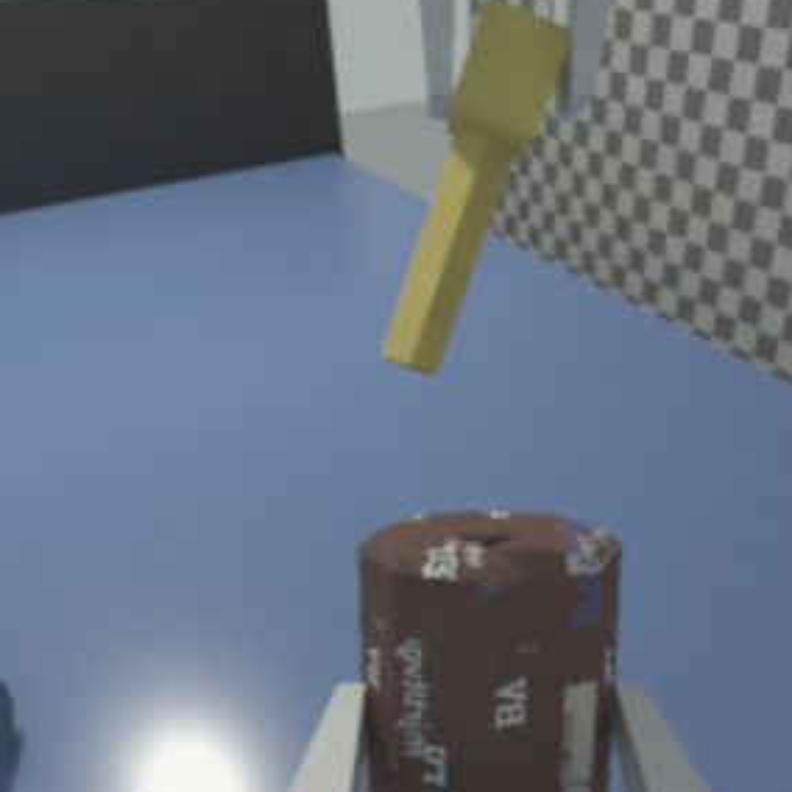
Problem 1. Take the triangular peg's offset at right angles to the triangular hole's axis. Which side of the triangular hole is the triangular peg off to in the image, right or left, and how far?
Left, 13 mm

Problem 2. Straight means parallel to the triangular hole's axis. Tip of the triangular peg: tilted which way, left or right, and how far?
20° to the left

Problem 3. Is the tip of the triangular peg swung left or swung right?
It's swung left.

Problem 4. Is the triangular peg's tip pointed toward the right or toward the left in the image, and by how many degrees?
Toward the left, 20°
